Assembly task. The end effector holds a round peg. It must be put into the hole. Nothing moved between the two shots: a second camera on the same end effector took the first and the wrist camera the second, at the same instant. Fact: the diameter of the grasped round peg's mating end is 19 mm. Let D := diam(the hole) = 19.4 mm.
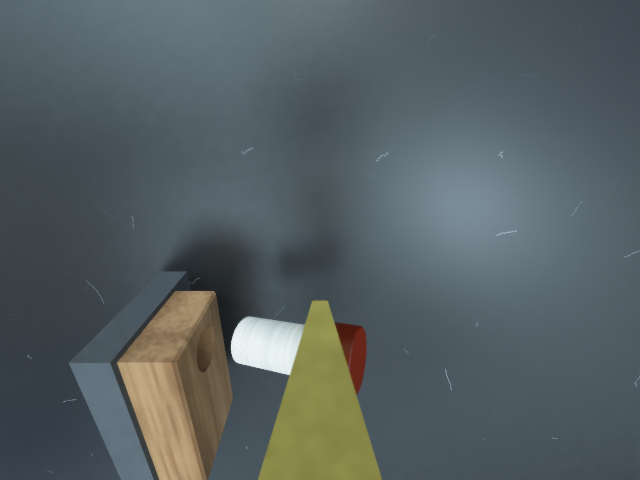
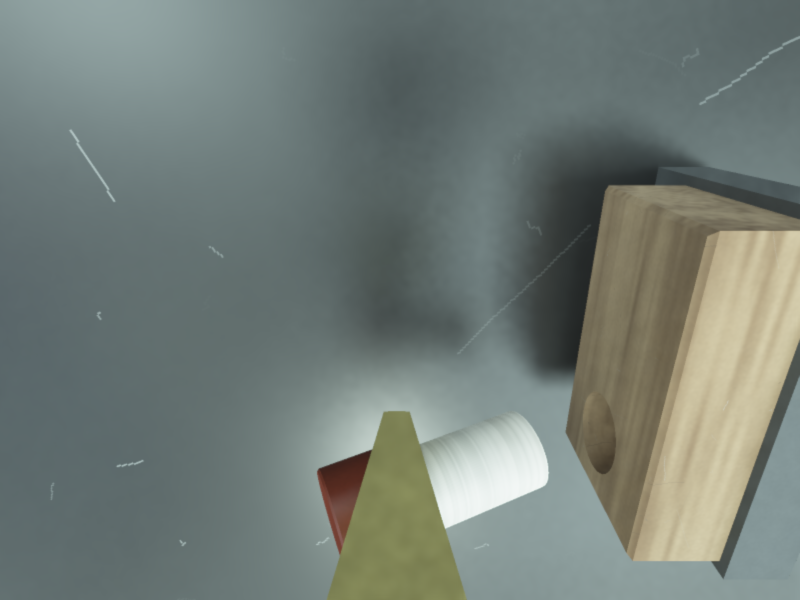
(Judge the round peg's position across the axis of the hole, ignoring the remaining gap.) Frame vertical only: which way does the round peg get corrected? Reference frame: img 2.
Toward the top
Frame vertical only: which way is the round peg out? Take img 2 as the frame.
Toward the bottom
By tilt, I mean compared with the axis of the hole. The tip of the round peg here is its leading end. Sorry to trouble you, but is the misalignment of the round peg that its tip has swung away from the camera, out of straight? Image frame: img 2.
Yes
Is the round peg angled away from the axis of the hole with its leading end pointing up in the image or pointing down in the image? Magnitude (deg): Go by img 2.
up, 19 degrees
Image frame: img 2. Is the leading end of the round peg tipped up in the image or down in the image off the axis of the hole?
up
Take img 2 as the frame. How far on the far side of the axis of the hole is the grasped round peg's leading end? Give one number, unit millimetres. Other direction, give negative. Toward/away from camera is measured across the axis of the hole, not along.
3
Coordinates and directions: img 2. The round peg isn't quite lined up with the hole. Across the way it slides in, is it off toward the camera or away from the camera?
away
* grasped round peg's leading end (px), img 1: [245, 339]
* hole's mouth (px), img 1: [206, 347]
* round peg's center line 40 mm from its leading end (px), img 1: [335, 356]
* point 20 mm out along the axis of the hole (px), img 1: [253, 347]
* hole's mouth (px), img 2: [597, 432]
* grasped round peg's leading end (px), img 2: [523, 448]
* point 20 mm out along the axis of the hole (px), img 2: [515, 432]
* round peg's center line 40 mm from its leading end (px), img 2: [370, 509]
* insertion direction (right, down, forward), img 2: [1.00, 0.00, 0.00]
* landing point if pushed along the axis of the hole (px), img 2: [595, 448]
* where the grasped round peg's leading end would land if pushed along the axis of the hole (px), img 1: [204, 339]
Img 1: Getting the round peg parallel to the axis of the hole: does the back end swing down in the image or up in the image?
up
